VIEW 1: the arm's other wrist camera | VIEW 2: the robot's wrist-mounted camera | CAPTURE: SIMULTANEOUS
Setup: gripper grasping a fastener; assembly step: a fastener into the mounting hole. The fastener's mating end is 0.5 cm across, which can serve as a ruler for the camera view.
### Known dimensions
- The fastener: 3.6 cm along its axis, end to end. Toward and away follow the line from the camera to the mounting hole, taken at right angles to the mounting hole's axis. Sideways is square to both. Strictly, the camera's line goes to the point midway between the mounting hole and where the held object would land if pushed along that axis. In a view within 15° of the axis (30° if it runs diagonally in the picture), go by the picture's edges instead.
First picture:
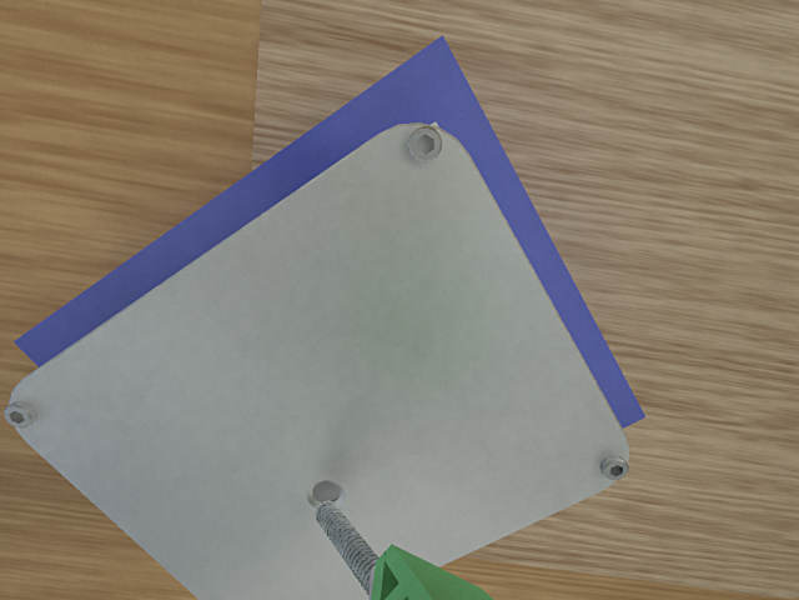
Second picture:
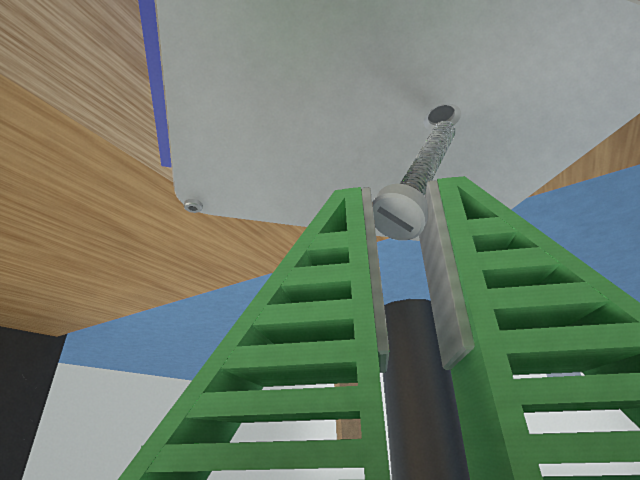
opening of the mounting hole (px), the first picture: [325, 495]
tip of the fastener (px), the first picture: [325, 511]
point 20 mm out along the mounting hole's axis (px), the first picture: [308, 578]
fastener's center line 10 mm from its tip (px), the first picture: [345, 538]
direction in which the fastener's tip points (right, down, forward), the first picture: [-0.52, -0.12, 0.84]
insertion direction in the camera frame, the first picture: [0.00, -0.34, 0.94]
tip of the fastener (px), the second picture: [444, 130]
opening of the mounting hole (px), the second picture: [442, 118]
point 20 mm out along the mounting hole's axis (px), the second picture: [460, 186]
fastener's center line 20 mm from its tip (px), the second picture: [421, 172]
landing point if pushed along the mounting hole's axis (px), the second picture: [441, 116]
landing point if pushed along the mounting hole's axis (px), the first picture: [328, 495]
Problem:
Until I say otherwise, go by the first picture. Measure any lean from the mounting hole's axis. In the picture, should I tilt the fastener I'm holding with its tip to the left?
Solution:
No
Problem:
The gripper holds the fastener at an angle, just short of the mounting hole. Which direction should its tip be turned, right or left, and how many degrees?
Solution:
Right, 28.5 degrees
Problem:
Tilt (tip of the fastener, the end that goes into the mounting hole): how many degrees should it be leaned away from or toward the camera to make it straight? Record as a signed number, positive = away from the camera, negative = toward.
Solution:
-18.5°
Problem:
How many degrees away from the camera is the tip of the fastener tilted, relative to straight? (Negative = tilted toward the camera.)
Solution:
18.5°
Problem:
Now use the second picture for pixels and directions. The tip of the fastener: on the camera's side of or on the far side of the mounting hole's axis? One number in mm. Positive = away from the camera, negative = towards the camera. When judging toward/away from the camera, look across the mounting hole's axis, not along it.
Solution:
-0.6
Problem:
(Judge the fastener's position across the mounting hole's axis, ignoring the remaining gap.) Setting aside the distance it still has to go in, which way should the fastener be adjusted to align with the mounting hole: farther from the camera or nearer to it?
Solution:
Farther
